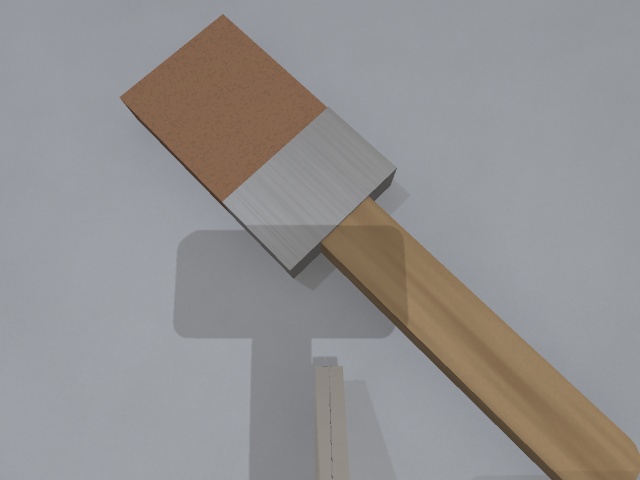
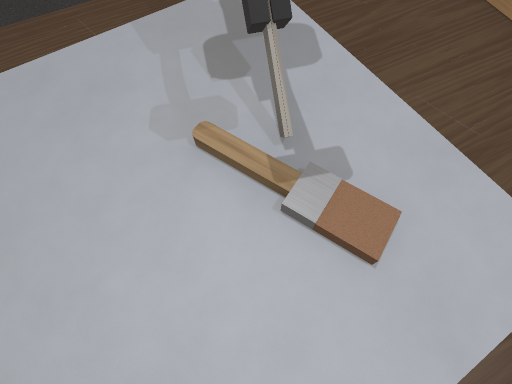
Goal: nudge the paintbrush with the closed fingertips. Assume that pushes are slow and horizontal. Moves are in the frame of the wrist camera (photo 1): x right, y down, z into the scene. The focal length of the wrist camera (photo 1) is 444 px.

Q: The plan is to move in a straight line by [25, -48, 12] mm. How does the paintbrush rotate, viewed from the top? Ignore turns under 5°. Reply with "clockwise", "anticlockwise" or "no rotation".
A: anticlockwise

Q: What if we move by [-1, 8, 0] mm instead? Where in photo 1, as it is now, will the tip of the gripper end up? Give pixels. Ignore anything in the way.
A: [324, 416]
